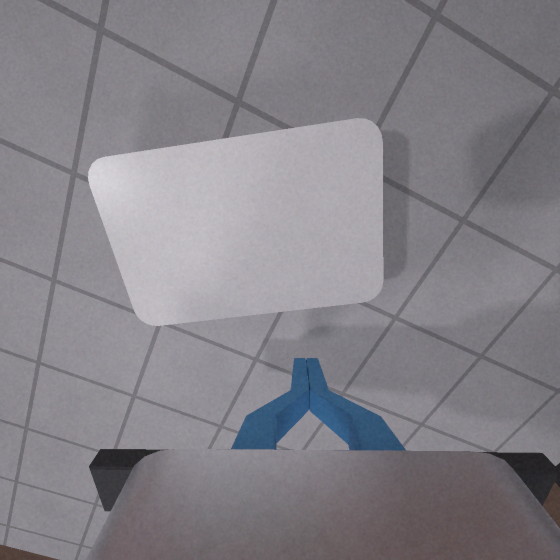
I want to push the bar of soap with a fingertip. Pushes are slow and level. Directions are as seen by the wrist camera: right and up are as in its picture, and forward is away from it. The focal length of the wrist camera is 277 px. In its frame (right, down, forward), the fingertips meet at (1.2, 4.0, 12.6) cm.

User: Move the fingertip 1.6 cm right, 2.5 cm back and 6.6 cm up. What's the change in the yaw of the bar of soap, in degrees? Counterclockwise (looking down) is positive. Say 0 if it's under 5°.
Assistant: 35
